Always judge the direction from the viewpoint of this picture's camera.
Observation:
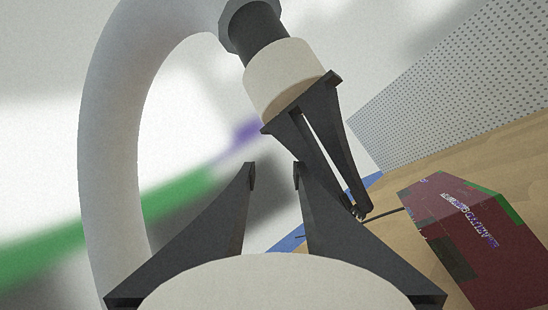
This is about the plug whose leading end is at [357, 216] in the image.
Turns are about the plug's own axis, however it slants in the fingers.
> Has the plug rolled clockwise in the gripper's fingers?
No
